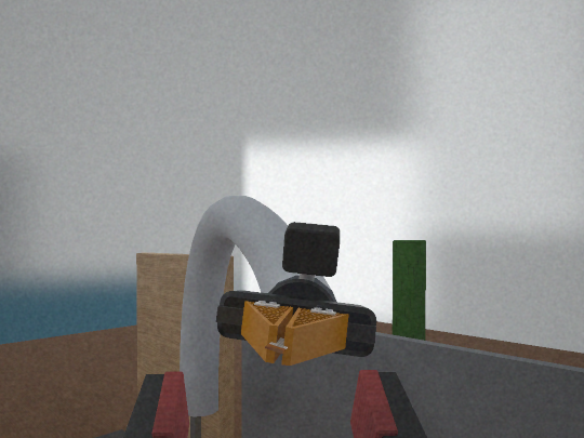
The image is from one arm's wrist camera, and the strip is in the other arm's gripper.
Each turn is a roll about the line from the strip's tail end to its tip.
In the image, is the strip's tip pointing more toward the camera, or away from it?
toward
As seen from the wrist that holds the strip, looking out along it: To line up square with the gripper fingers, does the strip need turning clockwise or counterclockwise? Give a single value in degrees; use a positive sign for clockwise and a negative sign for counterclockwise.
9
